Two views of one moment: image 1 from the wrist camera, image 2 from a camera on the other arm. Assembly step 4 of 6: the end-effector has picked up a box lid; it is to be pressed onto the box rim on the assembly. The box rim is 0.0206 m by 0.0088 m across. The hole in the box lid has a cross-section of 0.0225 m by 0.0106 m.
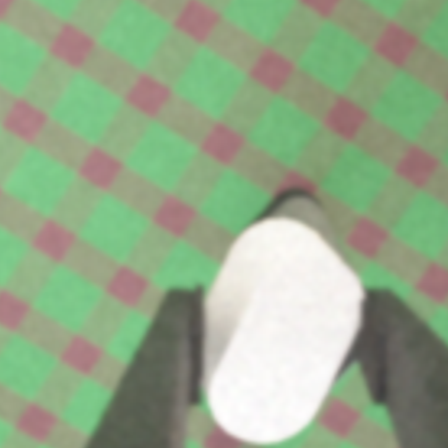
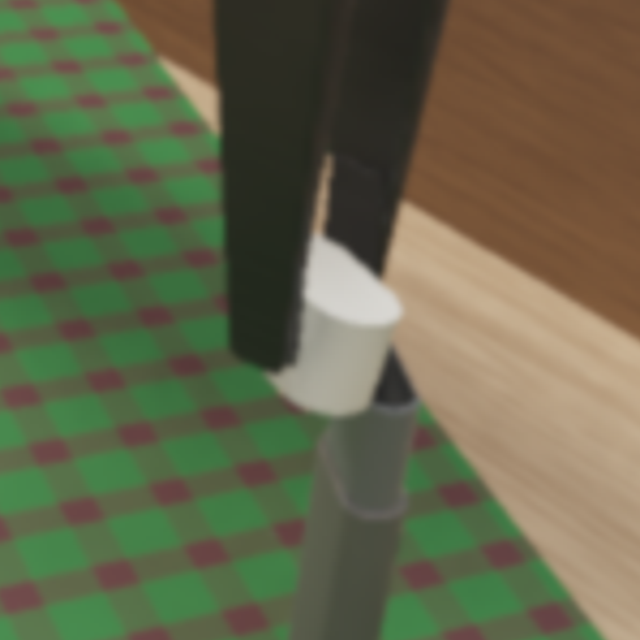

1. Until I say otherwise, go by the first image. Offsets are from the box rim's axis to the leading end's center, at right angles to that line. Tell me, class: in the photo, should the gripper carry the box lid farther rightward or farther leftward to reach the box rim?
It should carry it farther rightward.

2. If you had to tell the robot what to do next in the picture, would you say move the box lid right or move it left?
I'd say move it right.

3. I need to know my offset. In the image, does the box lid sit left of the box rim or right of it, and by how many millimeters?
Left of it, 6.5 mm

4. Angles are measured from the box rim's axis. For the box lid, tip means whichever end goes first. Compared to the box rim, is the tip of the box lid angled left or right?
Left.

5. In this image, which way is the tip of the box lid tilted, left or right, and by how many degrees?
Left, 9 degrees

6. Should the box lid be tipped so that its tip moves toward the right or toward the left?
Its tip should move toward the right.

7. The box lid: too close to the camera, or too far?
Too close

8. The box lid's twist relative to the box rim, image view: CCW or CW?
CCW

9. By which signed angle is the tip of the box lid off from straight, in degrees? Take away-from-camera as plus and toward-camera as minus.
-7°

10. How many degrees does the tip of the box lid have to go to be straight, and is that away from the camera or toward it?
7°, away from the camera

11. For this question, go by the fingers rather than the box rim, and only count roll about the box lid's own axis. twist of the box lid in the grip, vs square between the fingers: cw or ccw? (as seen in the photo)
cw
